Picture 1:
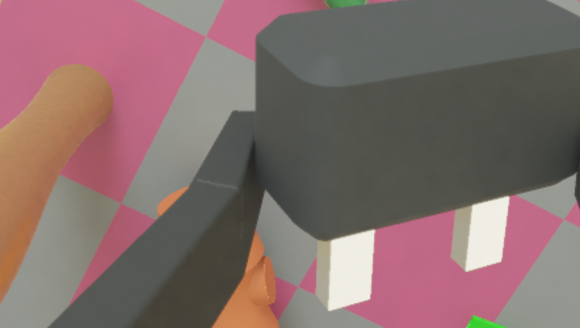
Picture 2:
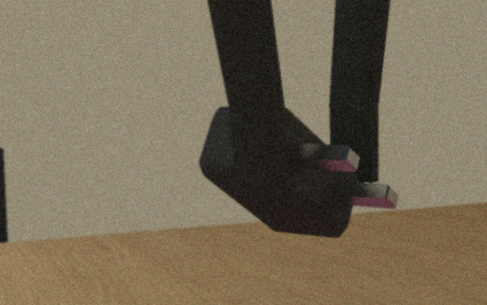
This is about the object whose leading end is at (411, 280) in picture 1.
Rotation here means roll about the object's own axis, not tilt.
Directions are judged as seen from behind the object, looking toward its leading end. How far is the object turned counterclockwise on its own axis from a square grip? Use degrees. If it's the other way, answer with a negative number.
29
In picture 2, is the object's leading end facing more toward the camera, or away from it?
toward
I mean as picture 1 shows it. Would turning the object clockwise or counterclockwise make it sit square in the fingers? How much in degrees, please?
clockwise, 29°
